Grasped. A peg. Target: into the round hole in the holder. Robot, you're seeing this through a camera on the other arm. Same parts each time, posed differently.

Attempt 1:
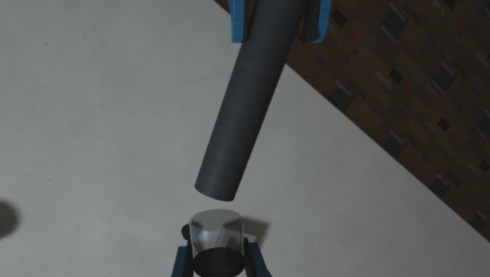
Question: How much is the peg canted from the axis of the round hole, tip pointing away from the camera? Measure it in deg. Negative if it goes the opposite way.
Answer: -1

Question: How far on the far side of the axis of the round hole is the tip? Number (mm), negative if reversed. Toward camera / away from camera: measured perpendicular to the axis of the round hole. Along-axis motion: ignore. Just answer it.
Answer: +14.4
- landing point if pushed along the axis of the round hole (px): [215, 207]

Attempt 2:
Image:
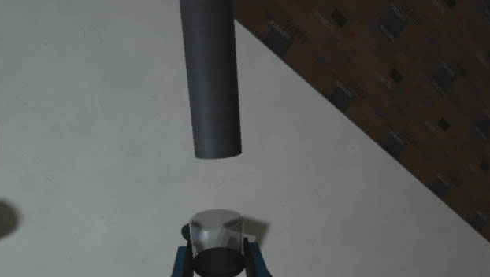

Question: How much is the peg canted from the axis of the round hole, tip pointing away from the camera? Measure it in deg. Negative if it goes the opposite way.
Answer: -2

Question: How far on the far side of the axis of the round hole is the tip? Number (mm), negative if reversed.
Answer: +2.8
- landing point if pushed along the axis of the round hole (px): [221, 216]

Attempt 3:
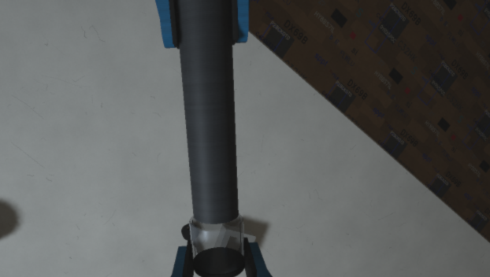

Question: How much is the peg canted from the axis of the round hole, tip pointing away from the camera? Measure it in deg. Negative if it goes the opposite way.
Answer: 0

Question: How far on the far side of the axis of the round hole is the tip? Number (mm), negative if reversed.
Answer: 0.0
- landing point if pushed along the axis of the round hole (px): [216, 218]

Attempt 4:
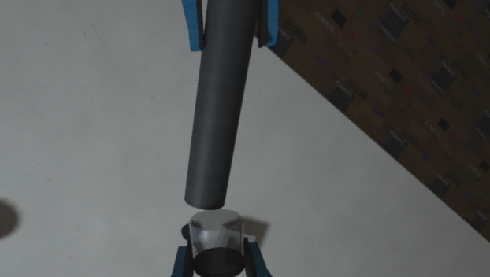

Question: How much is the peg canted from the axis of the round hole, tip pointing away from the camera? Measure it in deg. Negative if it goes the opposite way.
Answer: +5

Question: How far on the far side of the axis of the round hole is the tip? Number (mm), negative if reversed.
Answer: +17.5
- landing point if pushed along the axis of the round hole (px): [204, 205]

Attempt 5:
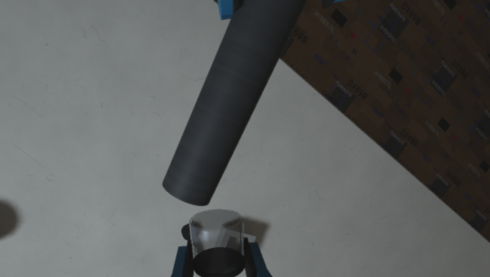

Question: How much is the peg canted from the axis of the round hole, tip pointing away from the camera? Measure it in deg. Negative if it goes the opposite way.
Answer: +3

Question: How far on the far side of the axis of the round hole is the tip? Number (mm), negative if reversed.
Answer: -12.1
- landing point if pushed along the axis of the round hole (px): [189, 232]

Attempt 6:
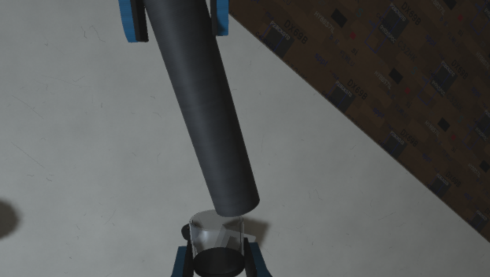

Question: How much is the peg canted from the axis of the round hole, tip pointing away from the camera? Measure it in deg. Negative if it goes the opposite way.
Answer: +8

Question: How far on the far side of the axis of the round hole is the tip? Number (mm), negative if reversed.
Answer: +1.0
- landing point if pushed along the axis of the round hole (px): [237, 217]

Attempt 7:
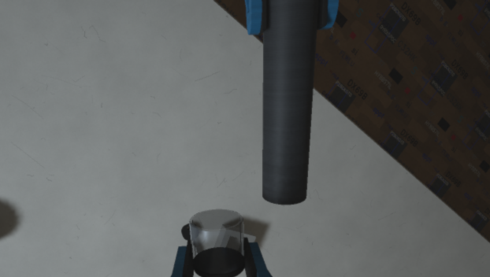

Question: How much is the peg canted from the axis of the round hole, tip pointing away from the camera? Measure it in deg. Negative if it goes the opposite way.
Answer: +4

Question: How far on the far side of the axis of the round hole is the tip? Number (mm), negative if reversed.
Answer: +14.2
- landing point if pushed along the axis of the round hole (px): [283, 206]

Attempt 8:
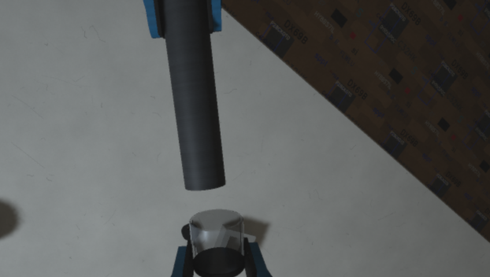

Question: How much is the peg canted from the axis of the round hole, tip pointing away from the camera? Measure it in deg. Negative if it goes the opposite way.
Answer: -6

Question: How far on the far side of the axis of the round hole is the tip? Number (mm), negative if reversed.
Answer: +18.5
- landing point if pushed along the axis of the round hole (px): [206, 204]
